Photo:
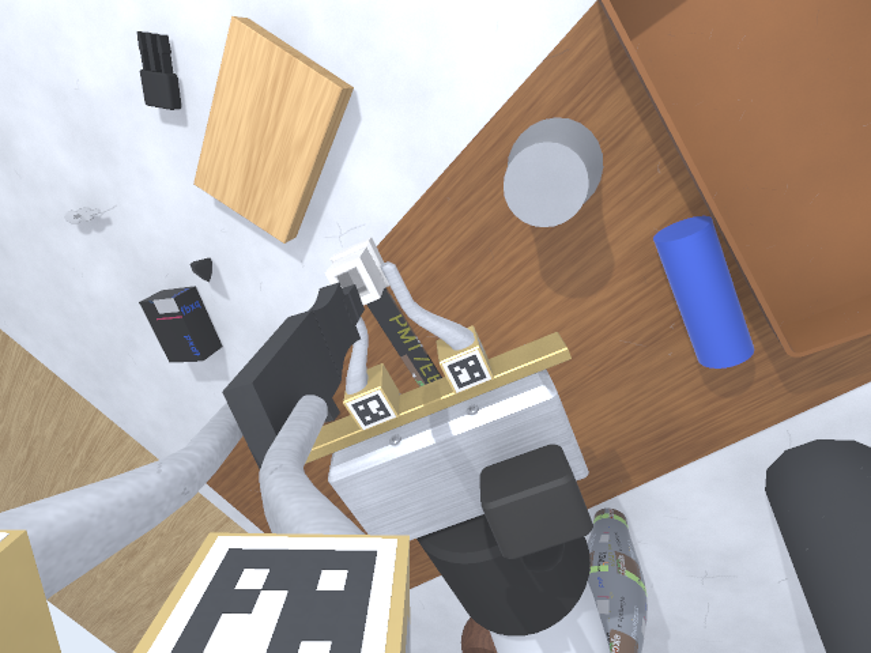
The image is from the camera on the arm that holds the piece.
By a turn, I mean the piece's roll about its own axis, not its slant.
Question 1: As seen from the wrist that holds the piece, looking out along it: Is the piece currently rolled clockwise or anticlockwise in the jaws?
anticlockwise
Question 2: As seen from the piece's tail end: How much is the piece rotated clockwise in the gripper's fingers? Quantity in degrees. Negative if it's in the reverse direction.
-18.1
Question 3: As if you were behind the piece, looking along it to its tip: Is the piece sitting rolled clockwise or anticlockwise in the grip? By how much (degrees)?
anticlockwise, 18.1°
